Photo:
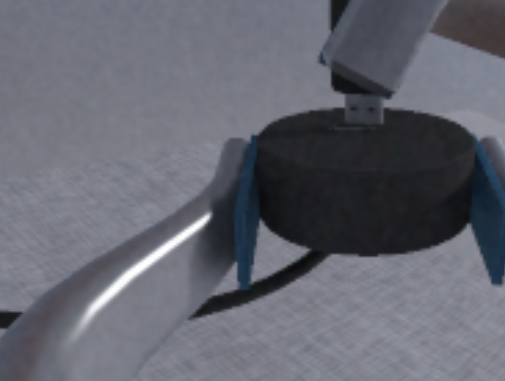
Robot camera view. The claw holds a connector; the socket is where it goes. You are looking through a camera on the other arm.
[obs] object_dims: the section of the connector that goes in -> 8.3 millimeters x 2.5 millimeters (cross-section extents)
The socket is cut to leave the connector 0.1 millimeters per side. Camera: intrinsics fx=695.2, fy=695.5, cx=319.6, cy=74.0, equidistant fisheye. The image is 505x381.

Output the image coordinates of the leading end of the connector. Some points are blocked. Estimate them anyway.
[364, 122]

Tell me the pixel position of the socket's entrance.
[351, 128]

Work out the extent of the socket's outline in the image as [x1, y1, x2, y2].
[330, 126, 371, 130]

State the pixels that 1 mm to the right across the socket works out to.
4.9

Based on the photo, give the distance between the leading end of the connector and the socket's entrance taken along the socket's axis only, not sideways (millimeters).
0.7 mm

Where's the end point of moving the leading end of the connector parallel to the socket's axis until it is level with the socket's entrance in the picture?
[364, 126]

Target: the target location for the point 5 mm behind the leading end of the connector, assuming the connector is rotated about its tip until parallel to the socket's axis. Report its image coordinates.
[364, 99]

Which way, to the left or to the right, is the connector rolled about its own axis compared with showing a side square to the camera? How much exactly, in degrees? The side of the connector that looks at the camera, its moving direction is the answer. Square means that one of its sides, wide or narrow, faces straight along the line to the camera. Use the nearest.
Unclear from this view: probably between 37° left and 4° left. A closer look or another angle would help.

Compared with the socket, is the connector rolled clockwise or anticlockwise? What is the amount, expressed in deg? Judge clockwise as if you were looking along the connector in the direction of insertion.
Can't tell exactly from this view: somewhere between 22° clockwise and 11° anticlockwise. I'd look again from closer, or from another side.

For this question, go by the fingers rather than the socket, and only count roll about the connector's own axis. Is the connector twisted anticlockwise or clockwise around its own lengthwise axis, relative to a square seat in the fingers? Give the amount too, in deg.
Unclear from this view: somewhere between 35° clockwise and 2° clockwise. A closer look or another angle would help.
